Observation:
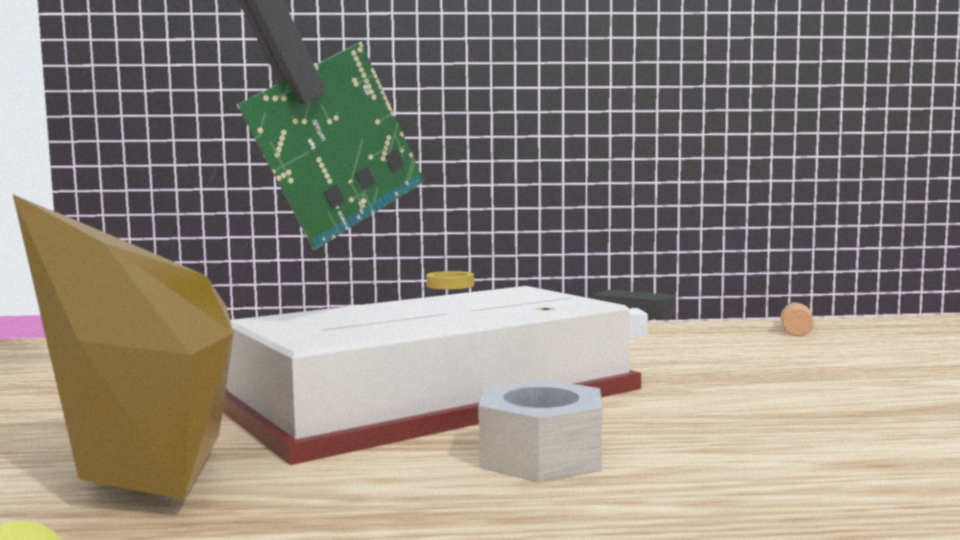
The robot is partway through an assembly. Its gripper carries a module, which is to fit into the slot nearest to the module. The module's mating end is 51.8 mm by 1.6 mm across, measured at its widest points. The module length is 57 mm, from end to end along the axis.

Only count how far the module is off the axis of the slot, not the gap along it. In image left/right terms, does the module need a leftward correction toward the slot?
No
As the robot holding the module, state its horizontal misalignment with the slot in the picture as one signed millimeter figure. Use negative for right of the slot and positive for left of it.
+4.8 mm
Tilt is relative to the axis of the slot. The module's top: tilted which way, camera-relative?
Toward the camera.
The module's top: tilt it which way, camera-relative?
Away from the camera.
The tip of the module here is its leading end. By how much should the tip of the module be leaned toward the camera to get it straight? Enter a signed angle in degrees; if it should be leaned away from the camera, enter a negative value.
14°
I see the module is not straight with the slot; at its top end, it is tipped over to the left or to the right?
It is tipped to the left.
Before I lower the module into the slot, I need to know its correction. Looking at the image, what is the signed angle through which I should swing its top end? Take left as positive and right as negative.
-23°
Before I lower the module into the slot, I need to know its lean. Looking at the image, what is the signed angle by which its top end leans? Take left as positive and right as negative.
23°
